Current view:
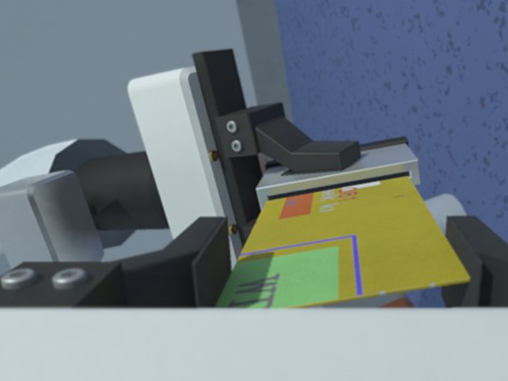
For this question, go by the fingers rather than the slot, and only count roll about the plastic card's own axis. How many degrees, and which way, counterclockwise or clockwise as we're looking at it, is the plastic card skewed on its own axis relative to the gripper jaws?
10 degrees counterclockwise
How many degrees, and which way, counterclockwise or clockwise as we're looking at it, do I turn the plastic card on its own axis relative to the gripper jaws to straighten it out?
10 degrees clockwise
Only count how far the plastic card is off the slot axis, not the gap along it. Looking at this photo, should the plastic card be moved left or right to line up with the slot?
It should be moved right.
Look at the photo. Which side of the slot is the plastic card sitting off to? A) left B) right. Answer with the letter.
A
